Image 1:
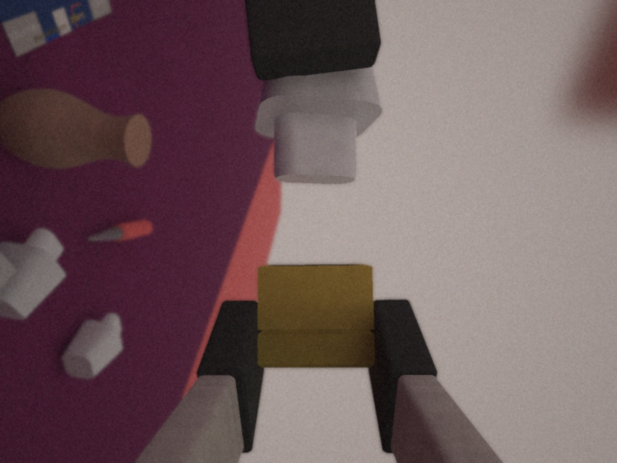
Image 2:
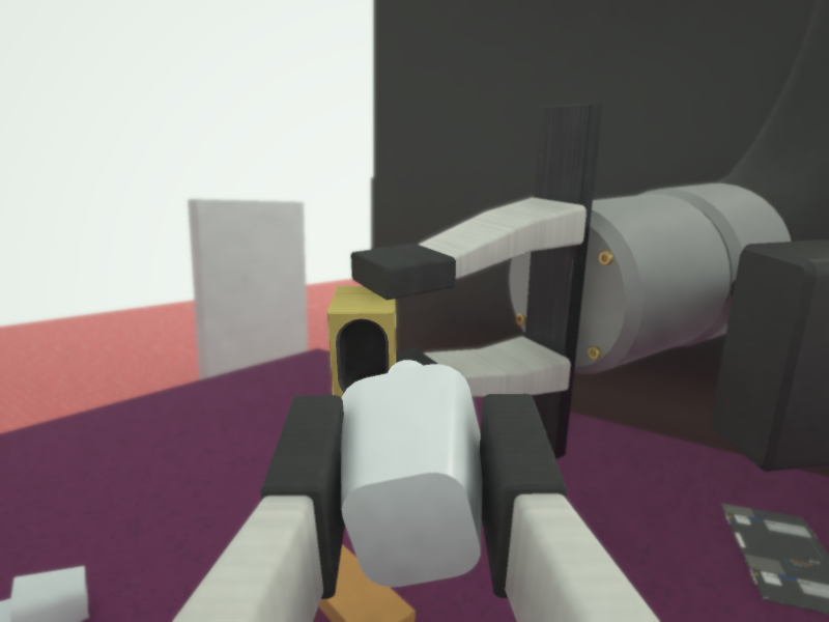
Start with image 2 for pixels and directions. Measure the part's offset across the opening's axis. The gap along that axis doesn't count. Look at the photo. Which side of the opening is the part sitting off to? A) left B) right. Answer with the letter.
B
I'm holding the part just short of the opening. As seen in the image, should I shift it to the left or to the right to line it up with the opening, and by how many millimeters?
To the left, 12.6 mm
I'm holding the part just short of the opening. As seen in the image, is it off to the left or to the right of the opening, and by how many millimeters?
To the right, 12.6 mm
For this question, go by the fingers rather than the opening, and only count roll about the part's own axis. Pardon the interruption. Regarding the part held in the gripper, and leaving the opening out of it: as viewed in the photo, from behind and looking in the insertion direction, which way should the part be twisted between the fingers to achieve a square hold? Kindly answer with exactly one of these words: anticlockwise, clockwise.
clockwise
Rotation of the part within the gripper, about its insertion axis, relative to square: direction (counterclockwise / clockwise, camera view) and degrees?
counterclockwise, 13°
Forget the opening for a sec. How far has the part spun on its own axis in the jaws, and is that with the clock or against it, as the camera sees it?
13 degrees against the clock
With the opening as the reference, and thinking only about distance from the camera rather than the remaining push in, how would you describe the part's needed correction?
Further from the camera
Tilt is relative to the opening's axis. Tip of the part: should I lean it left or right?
Left.
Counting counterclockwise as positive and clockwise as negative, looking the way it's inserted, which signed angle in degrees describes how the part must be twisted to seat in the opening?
-13°
